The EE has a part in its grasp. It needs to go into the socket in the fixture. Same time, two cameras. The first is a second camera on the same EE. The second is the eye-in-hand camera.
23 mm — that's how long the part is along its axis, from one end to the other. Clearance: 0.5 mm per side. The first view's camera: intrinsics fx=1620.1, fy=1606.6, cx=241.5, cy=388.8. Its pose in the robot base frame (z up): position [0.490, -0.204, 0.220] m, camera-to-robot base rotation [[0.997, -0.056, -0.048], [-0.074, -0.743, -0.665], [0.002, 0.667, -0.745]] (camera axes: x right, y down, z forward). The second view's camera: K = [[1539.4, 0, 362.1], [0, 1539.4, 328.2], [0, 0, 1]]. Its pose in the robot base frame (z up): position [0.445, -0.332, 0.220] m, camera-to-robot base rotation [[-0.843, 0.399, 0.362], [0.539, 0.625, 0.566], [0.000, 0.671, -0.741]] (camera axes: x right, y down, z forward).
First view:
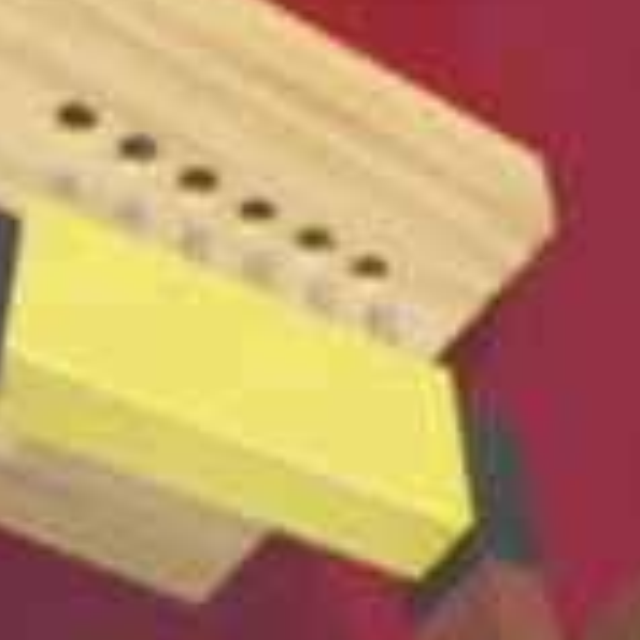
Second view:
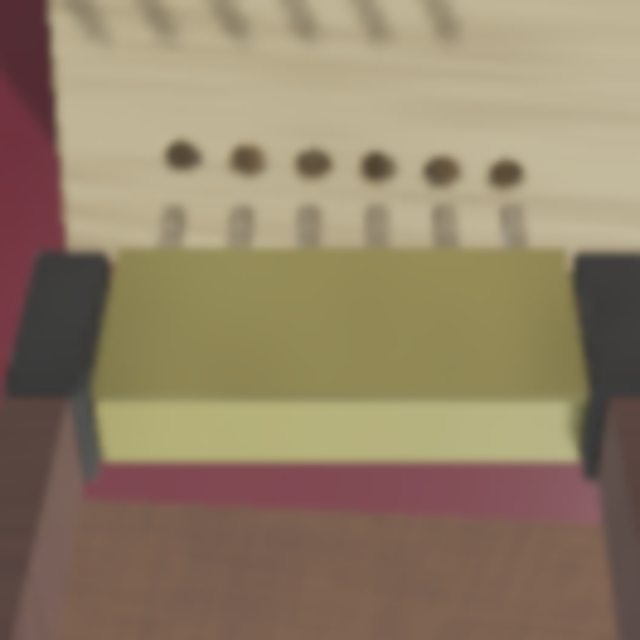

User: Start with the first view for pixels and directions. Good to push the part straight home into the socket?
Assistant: Not yet. Twist the part 4 deg clockwise, as seen from its rear end. Then guide it straight in.
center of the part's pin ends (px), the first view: [227, 249]
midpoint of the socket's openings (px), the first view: [227, 201]
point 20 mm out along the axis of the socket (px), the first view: [226, 380]
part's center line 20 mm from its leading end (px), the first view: [226, 442]
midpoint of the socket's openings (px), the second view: [344, 166]
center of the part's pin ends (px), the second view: [343, 213]
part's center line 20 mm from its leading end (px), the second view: [340, 401]
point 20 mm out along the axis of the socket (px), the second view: [341, 339]
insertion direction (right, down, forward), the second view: [0.00, -0.67, 0.74]
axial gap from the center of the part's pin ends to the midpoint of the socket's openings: 5.9 mm
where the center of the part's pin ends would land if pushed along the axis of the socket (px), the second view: [344, 166]
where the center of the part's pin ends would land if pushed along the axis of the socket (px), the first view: [228, 201]
